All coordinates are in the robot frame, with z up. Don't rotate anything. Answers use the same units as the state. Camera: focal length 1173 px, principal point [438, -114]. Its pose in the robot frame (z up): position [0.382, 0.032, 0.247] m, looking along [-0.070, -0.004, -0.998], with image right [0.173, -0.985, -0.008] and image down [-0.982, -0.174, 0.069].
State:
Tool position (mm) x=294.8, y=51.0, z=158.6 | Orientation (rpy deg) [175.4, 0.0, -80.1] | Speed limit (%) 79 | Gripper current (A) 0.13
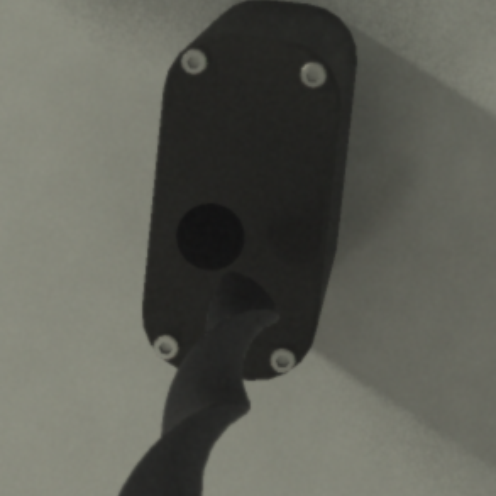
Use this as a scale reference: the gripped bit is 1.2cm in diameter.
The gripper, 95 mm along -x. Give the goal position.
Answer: x=199.8, y=51.0, z=158.6

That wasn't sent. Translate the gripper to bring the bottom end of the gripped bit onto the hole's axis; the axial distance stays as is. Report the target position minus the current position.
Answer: x=4.4, y=10.0, z=0.0
